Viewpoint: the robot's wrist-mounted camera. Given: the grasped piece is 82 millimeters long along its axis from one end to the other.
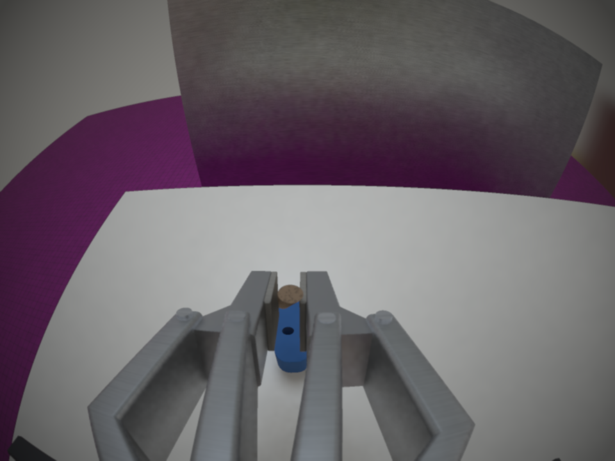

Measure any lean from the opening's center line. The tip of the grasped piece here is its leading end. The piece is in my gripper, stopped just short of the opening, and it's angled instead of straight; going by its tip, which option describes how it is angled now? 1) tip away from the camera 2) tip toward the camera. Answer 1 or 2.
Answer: 1
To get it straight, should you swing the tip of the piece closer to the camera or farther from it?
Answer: closer
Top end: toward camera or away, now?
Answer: toward
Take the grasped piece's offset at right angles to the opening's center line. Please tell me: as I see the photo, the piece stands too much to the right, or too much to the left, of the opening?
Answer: Too much to the left
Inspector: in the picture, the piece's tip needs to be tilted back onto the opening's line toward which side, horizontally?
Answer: Right
